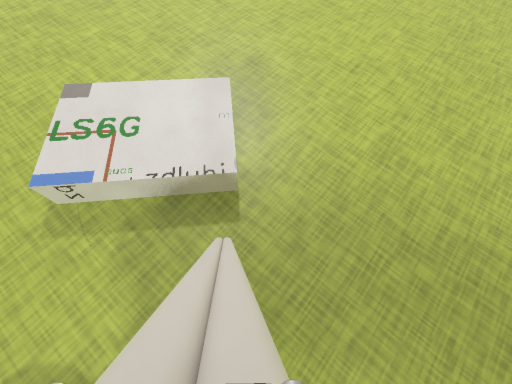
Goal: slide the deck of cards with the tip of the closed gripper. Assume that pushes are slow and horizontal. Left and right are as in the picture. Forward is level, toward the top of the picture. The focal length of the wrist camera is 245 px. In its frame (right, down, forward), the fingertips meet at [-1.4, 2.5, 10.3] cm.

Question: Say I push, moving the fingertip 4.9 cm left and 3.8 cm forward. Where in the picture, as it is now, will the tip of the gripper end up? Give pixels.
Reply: [128, 172]

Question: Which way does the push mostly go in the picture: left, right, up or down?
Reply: left

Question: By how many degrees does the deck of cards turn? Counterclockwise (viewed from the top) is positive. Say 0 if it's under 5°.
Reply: -16
